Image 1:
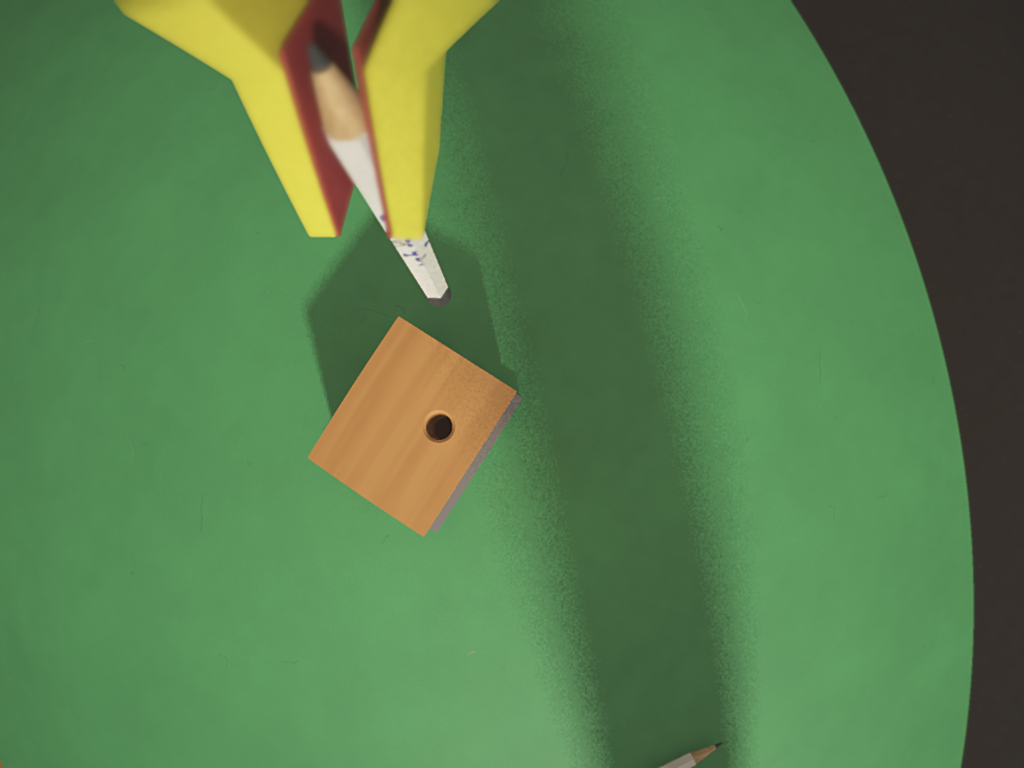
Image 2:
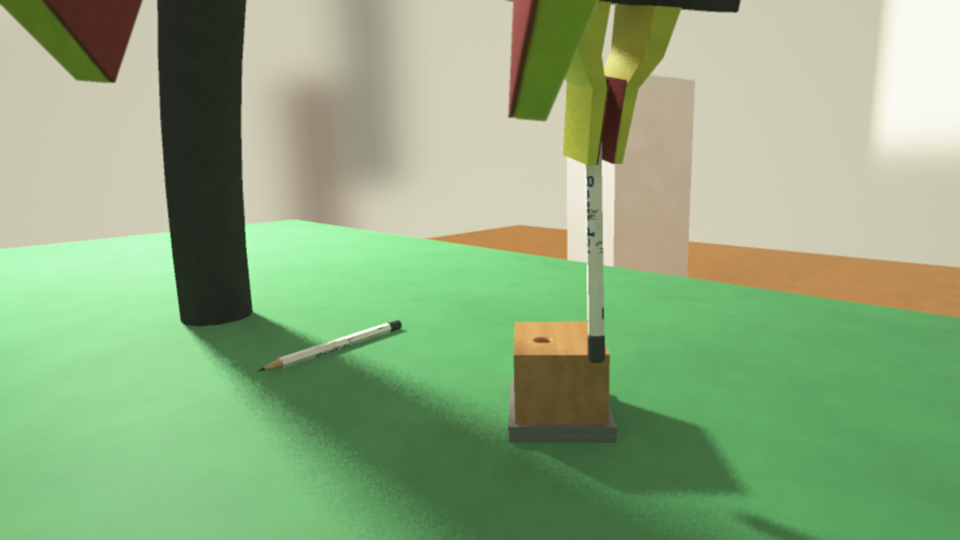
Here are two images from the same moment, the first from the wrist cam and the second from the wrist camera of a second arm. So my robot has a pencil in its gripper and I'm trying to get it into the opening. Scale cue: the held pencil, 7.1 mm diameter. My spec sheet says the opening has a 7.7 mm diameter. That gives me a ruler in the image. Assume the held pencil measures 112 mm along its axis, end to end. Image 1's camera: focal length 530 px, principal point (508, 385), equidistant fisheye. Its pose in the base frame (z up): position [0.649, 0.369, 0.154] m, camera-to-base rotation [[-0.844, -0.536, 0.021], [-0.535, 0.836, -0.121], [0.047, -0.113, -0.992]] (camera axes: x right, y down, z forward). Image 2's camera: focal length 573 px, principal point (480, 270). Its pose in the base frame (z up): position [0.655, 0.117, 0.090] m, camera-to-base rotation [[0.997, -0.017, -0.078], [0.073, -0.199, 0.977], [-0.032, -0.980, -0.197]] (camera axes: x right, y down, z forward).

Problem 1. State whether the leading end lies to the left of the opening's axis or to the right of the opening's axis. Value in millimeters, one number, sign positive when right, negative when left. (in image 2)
23

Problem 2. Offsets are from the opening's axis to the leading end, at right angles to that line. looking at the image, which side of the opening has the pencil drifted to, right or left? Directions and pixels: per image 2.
right

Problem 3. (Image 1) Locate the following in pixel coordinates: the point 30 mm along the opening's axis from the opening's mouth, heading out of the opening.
(427, 421)

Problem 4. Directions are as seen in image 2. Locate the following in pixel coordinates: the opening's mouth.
(542, 339)

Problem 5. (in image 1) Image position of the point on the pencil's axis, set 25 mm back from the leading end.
(428, 273)

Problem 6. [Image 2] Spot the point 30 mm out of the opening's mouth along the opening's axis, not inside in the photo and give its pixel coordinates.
(542, 276)

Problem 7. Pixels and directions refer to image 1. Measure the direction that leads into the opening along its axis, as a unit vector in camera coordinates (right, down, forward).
[-0.05, 0.11, 0.99]

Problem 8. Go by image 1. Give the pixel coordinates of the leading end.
(439, 295)

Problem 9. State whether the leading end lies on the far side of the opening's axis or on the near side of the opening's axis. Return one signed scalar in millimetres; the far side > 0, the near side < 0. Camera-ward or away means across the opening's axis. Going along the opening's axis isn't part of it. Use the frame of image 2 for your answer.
-30

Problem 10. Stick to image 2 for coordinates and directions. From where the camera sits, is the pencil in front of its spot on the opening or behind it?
in front

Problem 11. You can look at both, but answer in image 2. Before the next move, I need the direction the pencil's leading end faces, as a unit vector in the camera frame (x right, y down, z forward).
[0.04, 0.99, 0.12]

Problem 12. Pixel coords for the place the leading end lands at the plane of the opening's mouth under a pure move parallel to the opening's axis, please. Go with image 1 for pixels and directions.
(439, 296)

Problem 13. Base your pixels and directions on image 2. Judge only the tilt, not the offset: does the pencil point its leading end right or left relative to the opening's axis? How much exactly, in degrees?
right, 1.1°

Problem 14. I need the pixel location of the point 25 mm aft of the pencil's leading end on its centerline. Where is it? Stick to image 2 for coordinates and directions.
(595, 300)

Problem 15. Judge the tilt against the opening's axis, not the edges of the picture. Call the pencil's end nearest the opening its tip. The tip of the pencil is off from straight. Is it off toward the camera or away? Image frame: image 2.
toward

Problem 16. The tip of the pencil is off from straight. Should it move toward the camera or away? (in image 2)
away

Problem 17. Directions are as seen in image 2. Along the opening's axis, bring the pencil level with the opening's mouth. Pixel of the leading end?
(596, 364)

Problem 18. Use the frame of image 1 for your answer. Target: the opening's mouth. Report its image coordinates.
(438, 426)

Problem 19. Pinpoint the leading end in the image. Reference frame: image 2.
(596, 361)

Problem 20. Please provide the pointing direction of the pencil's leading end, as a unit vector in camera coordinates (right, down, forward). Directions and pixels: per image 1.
[-0.02, 0.04, 1.00]
